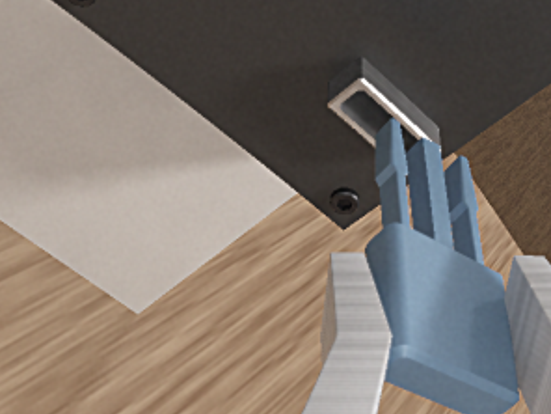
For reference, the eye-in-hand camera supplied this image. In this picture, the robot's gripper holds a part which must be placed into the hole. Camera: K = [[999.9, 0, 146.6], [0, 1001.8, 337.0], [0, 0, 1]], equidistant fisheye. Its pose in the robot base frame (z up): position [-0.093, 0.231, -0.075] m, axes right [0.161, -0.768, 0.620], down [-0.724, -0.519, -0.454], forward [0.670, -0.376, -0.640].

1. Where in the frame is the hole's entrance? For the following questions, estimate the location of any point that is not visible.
(385,129)
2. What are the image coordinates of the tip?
(422,147)
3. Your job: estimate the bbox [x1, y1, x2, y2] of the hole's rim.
[340, 90, 429, 167]
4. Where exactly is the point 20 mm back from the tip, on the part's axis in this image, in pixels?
(433,241)
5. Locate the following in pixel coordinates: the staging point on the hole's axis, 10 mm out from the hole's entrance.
(386,165)
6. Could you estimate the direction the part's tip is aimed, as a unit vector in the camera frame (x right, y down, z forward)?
[0.11, -0.79, 0.61]
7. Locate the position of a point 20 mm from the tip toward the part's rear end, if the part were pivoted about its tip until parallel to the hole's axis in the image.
(428,231)
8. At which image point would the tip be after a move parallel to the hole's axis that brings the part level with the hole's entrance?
(418,102)
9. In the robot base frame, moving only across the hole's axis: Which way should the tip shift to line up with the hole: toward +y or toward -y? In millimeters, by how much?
0 mm
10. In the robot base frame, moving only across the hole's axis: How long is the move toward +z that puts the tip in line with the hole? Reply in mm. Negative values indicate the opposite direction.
-8
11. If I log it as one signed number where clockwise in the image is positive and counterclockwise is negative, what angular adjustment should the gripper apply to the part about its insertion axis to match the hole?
12°
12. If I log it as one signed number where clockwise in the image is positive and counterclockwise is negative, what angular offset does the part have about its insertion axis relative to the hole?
-12°
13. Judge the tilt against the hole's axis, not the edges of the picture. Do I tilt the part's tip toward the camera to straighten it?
No.
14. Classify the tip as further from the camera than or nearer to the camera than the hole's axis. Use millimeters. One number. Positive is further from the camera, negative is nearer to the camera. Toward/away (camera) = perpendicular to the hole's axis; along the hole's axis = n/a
-5
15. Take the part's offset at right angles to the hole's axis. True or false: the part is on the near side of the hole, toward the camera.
True
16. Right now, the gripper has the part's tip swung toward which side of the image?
Left
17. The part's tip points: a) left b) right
a
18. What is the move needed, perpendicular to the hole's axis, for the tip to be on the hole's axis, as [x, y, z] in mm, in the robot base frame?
[0.0, -0.3, -7.7]
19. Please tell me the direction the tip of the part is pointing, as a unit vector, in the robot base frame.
[0.99, 0.10, 0.04]
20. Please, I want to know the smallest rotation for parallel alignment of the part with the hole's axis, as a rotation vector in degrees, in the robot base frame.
[0, 2, -6]
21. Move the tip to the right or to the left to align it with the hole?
Left
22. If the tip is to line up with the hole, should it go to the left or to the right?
Left
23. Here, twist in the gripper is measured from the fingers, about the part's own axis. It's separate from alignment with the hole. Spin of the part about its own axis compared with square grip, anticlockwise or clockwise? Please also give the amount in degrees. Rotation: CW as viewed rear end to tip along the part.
Clockwise, 26 degrees
